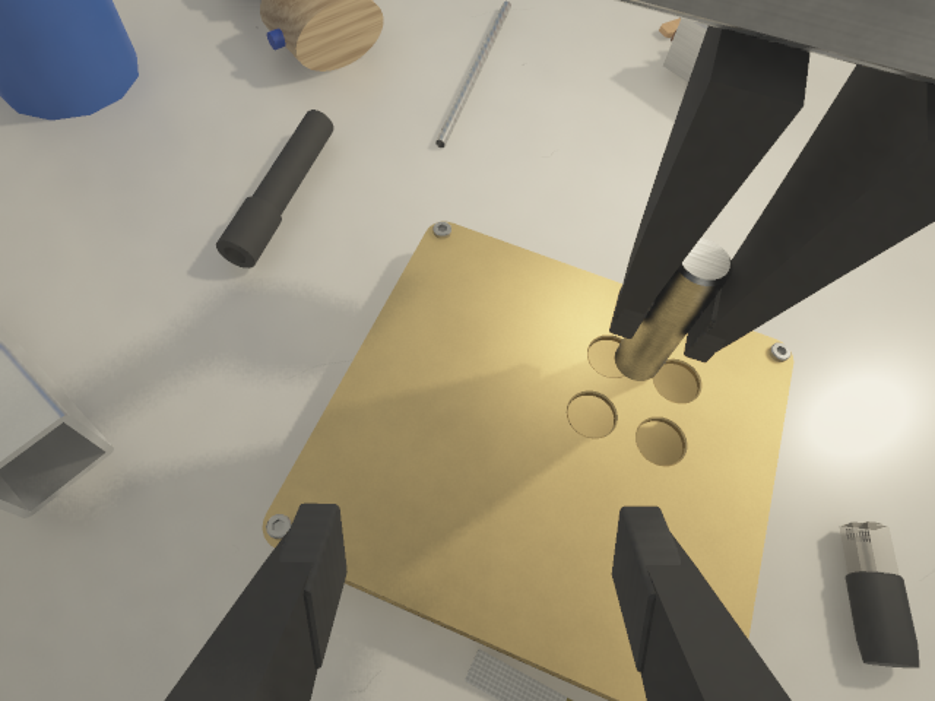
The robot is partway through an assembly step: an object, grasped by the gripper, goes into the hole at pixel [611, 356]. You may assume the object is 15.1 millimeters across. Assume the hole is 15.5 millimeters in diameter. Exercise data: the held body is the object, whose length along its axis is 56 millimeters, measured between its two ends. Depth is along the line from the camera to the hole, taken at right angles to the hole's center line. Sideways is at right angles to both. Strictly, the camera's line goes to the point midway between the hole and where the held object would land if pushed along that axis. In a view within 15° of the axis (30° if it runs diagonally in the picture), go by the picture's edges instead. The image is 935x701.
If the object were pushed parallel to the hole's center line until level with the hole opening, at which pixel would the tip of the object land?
[634, 364]
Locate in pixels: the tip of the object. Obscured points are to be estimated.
[636, 362]
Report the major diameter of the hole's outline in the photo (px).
47 px
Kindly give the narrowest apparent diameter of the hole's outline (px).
39 px
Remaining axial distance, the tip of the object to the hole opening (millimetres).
1 mm
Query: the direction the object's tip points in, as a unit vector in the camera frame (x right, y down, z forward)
[-0.07, 0.46, 0.89]
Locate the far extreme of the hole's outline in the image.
[621, 339]
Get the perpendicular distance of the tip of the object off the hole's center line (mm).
8 mm
